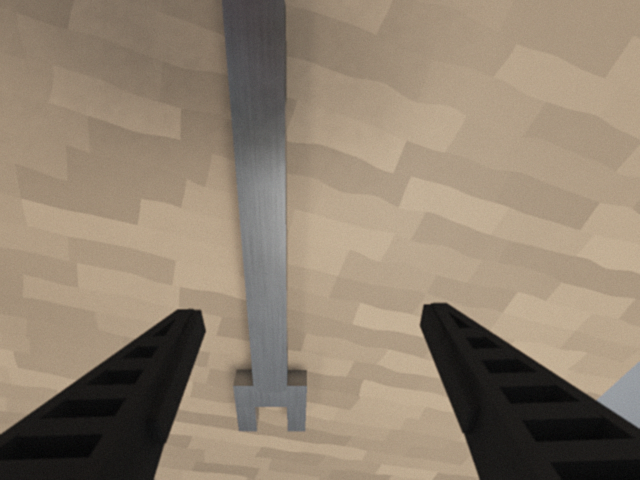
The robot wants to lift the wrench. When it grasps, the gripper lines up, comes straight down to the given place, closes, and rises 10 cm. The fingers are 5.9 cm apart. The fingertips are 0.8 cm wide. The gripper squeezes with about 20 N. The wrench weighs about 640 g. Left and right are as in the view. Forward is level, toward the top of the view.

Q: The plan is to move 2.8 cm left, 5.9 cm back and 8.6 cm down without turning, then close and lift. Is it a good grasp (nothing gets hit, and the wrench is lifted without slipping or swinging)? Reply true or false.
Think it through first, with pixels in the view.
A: Open fingertips: [211, 293] and [314, 290]
Their height above the table: 0.2 cm
Way in: clear.
The fingers overlap it by 1.1 cm from their tips.
Width at the pads: 2.1 cm
Once gripped, the pads press on it head-on.
Weight: about 640 g
Center of mass: [267, 297], 0.1 cm horizontally from the middle of where it's gripped
The pads can hold that.
Answer: true
